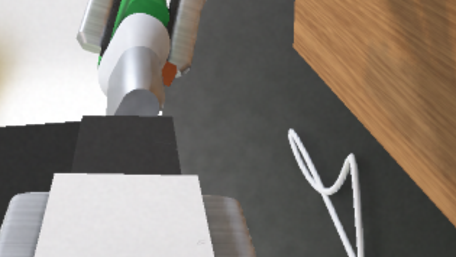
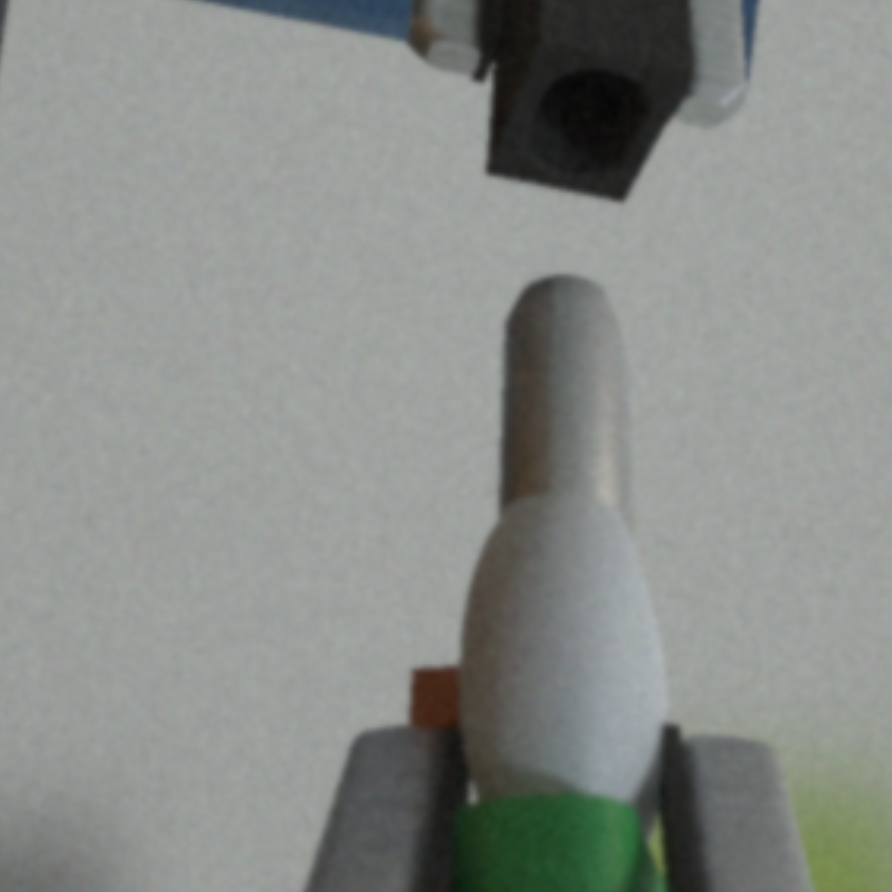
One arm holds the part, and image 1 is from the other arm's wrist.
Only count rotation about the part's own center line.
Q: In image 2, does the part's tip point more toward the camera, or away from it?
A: Away
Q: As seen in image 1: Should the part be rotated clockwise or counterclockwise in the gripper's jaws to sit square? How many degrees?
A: Counterclockwise, 10°
